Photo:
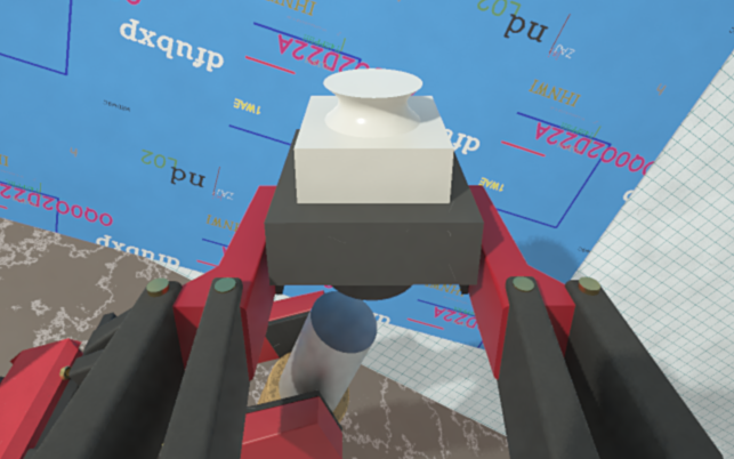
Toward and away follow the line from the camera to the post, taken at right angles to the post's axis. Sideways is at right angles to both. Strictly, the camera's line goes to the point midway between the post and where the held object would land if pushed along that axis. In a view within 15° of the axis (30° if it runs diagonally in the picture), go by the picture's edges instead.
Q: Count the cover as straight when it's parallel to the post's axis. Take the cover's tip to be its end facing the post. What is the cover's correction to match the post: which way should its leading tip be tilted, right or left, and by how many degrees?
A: Left, 21.1 degrees
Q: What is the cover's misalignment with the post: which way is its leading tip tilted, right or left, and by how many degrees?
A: Right, 21.1 degrees
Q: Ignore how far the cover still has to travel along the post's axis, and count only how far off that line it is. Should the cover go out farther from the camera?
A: No
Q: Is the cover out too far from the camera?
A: Yes
